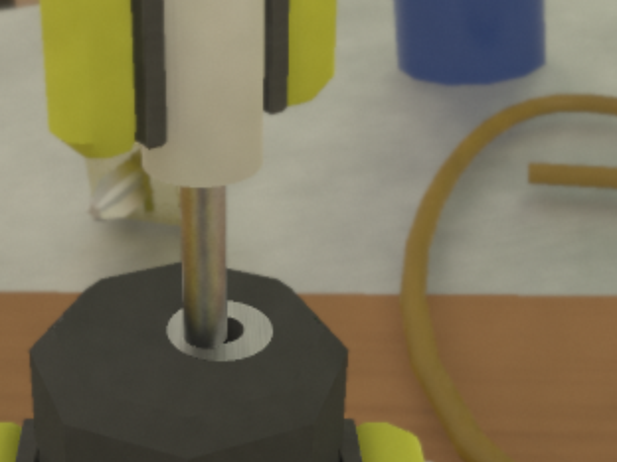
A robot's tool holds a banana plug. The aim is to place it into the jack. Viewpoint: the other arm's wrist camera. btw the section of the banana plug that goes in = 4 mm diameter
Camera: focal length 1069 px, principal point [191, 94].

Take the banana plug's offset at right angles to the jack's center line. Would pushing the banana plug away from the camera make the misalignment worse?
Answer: No
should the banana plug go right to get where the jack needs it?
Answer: yes
